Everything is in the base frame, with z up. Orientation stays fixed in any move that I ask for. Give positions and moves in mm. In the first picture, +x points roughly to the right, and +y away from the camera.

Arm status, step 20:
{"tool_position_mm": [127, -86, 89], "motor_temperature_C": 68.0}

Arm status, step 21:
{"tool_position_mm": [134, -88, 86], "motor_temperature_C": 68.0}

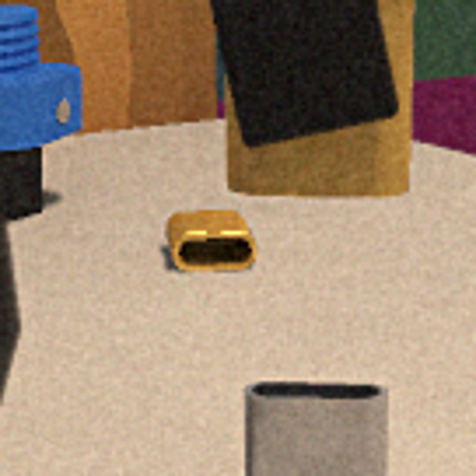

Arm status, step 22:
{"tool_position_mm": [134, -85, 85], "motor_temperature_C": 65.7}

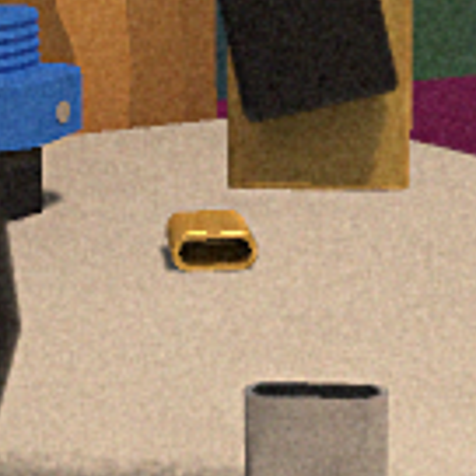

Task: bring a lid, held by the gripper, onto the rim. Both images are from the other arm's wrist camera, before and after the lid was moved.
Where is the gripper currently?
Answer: [134, -85, 85]

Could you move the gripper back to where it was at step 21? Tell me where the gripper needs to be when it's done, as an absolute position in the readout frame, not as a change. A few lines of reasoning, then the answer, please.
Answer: Now at [134, -85, 85]
Move by [0, -3, 1]
x: 134 + 0 = 134
y: -85 - 3 = -88
z: 85 + 1 = 86
Answer: [134, -88, 86]
